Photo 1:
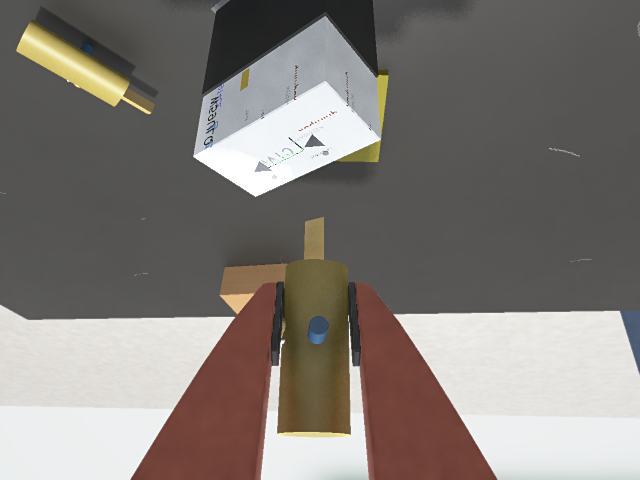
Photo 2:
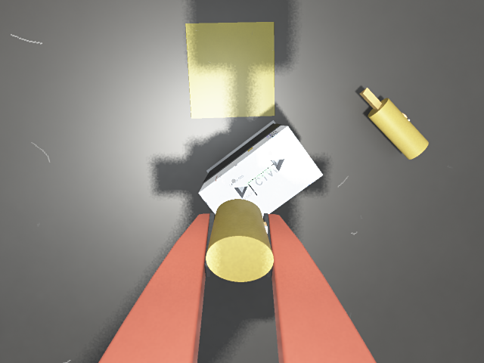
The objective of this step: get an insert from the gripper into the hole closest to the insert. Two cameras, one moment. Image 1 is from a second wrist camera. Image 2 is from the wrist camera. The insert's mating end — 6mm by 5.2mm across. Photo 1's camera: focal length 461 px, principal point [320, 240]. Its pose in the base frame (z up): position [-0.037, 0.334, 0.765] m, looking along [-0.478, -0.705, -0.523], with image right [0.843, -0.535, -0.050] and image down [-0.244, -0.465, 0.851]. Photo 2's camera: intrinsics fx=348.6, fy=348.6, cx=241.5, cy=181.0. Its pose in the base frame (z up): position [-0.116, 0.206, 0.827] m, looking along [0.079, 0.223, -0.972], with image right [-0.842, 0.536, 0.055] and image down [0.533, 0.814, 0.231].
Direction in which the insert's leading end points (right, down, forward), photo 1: [0.01, -0.88, 0.47]
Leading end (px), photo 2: [238, 205]
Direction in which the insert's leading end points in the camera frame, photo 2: [-0.02, -0.17, 0.99]
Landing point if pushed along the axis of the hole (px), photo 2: [238, 191]
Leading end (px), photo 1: [317, 221]

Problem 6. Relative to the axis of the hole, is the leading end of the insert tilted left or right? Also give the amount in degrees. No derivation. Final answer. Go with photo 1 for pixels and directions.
0°
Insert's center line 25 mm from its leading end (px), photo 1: [316, 306]

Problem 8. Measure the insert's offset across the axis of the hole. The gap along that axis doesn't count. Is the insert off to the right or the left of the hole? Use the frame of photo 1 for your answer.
It's off to the right.

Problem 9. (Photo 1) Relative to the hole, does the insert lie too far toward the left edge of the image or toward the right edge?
It lies too far toward the right edge.
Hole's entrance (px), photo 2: [241, 190]
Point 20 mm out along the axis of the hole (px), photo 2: [241, 200]

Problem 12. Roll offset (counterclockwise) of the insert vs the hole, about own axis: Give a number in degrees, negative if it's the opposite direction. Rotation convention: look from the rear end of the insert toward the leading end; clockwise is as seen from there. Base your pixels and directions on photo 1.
-40

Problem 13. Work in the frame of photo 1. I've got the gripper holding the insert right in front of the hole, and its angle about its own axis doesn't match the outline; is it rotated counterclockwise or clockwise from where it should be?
It's rotated 40° clockwise from where it should be.
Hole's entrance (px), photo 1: [313, 142]
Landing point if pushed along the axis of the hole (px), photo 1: [318, 142]
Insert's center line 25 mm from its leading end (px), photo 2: [239, 223]
